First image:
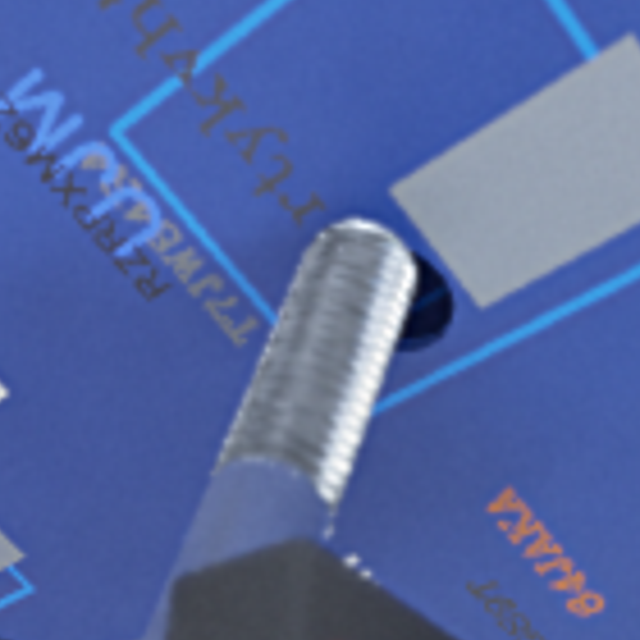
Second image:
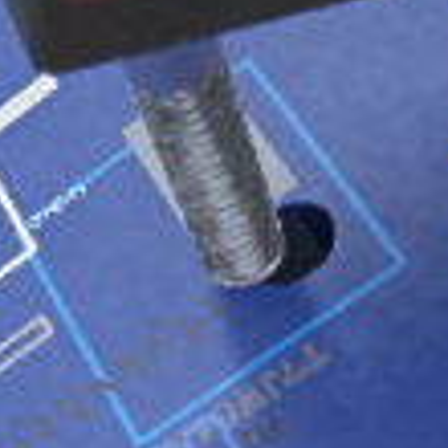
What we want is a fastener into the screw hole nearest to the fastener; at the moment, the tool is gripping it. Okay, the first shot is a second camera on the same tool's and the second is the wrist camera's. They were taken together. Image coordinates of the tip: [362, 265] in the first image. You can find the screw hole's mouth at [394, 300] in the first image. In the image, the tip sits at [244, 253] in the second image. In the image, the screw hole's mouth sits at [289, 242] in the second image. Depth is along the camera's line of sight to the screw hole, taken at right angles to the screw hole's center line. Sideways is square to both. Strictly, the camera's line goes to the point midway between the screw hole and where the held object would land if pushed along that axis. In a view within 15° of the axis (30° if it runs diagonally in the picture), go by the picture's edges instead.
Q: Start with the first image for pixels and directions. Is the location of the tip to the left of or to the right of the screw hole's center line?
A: Left

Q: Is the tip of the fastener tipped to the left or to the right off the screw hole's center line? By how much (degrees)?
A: Left, 5°

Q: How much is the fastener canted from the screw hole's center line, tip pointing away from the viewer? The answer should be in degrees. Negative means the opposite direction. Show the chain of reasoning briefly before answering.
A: If it were straight, the fastener would be seen about 36° from end-on
It's seen about 40° from end-on
Its rear end leans 40 - 36 = 4° away from the viewer, so its tip points toward the viewer
=> -4

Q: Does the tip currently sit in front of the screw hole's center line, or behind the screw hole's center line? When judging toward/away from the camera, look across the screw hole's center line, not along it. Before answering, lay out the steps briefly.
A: The first image: tip at [362, 265], screw hole at [394, 300]
The second image: tip at [244, 253], screw hole at [289, 242]
Let g be the gap along the axis, d the offset away from the first image's camera, and s the offset to the right in the first image
s ≈ -3.1 mm
In the first image it looks -1.2 mm out along the axis: 0.59 g + 0.81 d + 0.02 s = -1.2
In the second image it looks 1.2 mm out along the axis: 0.65 g - 0.63 d + 0.42 s = 1.2
Solving: g = 1.5 mm, d = -2.5 mm
=> In front

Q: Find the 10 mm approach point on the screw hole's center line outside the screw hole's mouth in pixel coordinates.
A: [354, 380]

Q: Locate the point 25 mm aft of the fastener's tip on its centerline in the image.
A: [264, 518]

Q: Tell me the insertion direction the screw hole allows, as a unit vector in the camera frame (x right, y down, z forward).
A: [0.32, -0.69, 0.65]

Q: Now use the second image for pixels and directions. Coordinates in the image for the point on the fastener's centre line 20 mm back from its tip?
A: [185, 93]

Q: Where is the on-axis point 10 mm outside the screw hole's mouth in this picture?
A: [254, 173]

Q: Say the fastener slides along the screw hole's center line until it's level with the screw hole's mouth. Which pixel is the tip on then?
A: [249, 262]

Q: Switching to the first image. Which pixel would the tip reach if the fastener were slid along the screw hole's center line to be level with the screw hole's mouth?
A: [368, 253]

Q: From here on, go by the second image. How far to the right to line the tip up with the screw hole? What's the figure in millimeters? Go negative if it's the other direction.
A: +4.0

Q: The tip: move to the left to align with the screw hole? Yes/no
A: No
